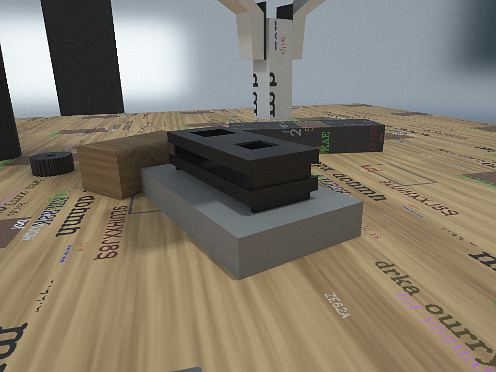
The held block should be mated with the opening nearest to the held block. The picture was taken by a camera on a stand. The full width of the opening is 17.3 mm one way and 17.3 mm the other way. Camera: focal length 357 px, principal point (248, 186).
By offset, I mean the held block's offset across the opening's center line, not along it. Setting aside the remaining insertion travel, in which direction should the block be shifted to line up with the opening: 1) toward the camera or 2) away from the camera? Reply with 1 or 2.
1
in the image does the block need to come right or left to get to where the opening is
left
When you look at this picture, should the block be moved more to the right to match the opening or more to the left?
left
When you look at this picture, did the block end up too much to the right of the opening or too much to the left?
right
